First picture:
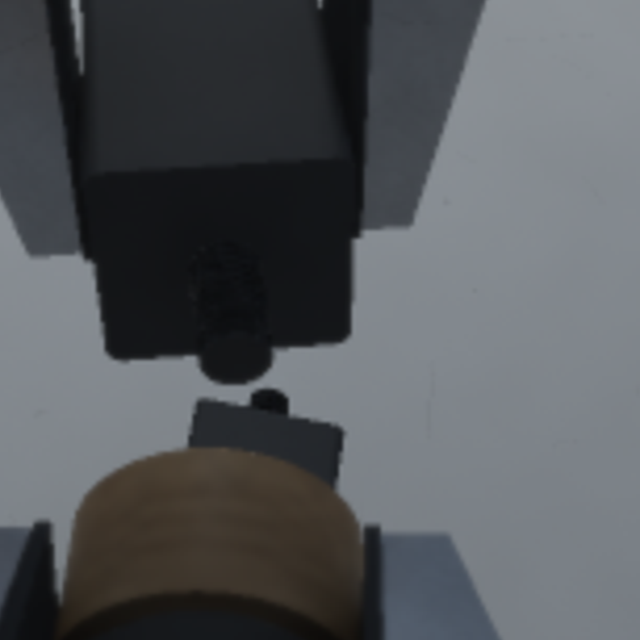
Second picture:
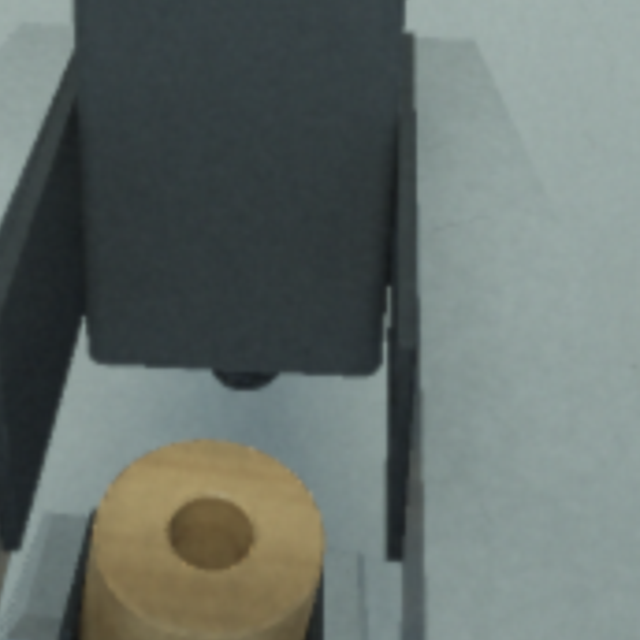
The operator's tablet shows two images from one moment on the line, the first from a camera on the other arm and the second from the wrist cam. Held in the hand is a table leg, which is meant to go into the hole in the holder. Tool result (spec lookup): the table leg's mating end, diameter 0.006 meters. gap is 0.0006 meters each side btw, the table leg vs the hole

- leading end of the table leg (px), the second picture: (246, 364)
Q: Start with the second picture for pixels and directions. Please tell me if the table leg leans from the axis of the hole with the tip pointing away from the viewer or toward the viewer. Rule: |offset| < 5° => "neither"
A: neither
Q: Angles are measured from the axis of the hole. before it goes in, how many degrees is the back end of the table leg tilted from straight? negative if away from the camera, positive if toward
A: +3°
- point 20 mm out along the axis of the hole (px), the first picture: (235, 337)
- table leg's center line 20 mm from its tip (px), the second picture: (249, 170)
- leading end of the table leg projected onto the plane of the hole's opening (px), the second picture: (214, 520)
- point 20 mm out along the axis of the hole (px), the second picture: (247, 357)
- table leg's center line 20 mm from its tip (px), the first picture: (217, 189)
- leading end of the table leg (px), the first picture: (236, 362)
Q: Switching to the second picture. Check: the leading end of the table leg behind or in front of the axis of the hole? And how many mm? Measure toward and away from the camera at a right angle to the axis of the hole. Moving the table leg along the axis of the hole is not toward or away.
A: 0.9 mm behind
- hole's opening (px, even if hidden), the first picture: (218, 540)
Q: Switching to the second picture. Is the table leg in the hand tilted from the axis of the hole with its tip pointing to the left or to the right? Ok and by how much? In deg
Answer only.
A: 8° right
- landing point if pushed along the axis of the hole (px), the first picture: (220, 549)
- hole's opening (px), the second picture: (211, 529)
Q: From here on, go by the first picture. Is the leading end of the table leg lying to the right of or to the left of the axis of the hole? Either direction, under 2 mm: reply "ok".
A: ok
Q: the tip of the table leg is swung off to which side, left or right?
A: right
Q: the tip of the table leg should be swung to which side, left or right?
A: left
